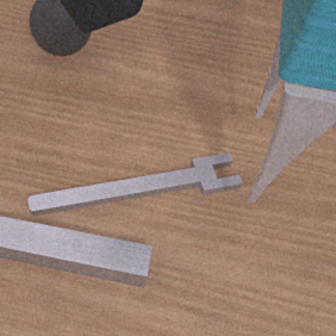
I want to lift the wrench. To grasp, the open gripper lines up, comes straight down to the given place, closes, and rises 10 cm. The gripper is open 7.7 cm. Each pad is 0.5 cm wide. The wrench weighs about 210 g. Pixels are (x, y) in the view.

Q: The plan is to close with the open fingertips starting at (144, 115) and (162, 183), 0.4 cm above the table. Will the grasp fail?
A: Yes.
